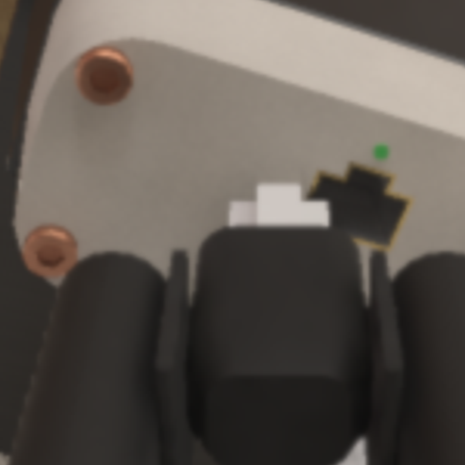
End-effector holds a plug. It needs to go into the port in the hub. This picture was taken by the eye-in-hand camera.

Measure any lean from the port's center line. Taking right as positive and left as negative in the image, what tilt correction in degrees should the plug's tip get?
-5°
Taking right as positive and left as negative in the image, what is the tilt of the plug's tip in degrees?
5°
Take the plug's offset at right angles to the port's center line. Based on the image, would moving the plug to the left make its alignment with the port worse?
Yes
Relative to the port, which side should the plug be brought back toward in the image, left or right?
Right
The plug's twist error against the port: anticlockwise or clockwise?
The twist error is anticlockwise.
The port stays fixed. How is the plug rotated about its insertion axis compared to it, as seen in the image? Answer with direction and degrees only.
counterclockwise 20 degrees
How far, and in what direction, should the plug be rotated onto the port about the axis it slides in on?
20 degrees clockwise
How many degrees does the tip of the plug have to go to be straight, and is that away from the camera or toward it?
4°, toward the camera
